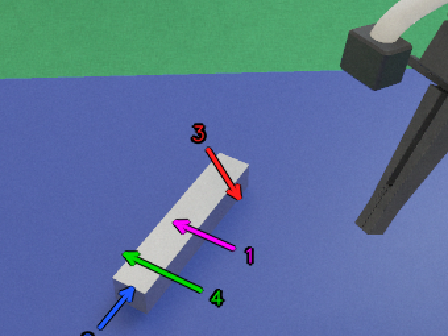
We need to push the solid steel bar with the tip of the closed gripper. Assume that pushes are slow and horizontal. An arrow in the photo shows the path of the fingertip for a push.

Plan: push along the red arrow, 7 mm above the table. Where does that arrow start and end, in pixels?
From [208, 149] to [238, 197]

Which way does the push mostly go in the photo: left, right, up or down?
down

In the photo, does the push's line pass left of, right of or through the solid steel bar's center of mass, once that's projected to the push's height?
Right of it

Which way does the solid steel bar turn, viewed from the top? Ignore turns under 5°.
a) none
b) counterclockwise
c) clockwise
c
